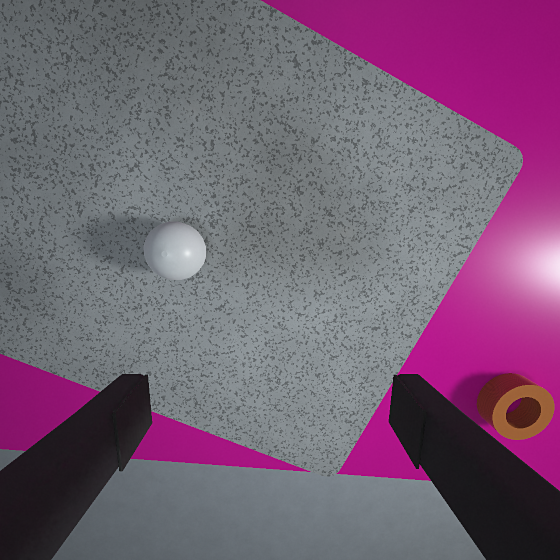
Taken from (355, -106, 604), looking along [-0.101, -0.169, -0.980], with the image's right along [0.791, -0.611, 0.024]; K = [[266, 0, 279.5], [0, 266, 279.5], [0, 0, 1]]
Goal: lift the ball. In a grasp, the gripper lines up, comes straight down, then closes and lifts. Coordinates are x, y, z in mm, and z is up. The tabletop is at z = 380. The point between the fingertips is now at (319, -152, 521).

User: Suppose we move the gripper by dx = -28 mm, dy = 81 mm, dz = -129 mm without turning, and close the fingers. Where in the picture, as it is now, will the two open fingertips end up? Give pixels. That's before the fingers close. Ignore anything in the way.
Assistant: (127, 242) and (235, 243)

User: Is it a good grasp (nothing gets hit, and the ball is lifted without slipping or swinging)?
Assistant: Yes.

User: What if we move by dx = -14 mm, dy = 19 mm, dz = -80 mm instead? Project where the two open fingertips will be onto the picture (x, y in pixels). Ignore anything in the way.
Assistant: (170, 309) and (302, 310)

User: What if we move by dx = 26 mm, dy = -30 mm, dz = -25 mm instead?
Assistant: (265, 379) and (449, 378)
